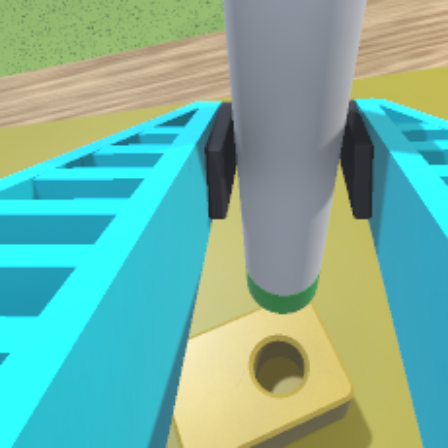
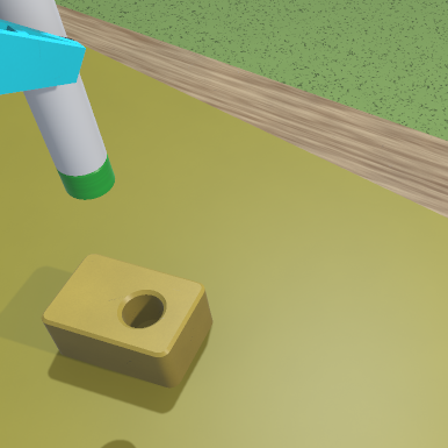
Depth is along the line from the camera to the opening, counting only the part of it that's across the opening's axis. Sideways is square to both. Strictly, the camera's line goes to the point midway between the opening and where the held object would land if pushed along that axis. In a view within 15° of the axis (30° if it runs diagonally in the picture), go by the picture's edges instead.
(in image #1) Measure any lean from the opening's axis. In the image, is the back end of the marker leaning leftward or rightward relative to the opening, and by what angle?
Rightward, 2°
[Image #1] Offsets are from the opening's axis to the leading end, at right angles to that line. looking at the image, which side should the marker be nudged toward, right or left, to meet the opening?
left
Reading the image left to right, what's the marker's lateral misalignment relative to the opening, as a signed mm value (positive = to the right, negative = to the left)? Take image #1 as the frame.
+3 mm
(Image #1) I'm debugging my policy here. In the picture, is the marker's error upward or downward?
Downward
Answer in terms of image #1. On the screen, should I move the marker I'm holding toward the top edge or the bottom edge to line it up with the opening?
top
